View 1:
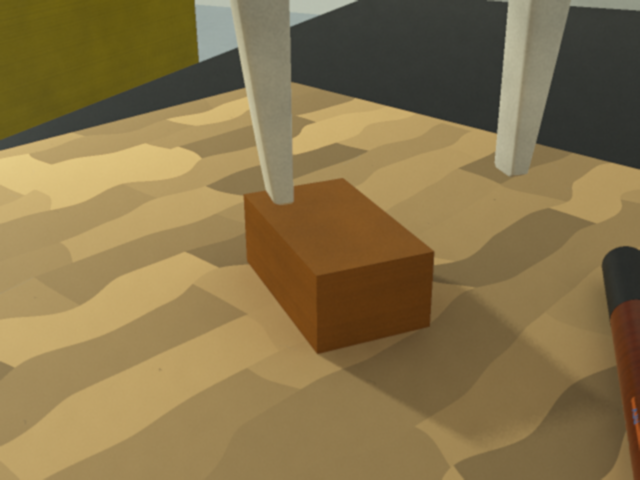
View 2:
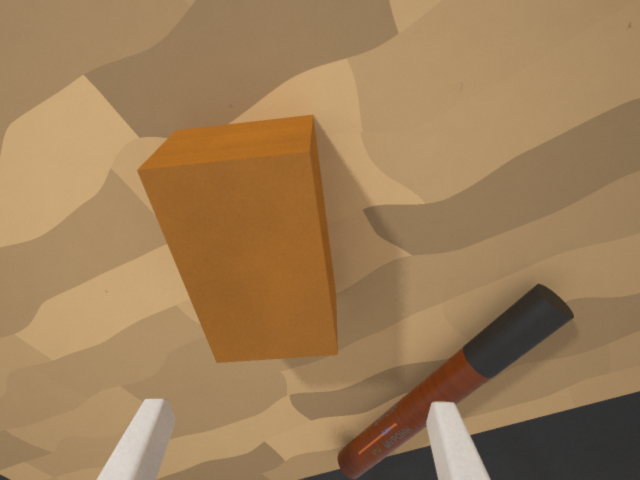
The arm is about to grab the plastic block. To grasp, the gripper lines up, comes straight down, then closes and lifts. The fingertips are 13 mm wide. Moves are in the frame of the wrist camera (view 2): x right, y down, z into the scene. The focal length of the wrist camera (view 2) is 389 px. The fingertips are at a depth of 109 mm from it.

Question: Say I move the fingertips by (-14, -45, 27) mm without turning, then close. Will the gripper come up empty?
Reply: No.

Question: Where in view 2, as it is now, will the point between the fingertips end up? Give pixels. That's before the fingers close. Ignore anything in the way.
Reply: (264, 247)

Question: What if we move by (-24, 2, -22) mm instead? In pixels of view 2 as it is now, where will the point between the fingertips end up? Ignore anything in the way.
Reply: (186, 462)

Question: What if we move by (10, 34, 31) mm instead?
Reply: (331, 467)

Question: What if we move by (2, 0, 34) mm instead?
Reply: (311, 370)

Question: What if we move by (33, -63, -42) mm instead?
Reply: (481, 152)

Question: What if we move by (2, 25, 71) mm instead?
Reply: (311, 398)

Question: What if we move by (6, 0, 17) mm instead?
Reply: (321, 387)
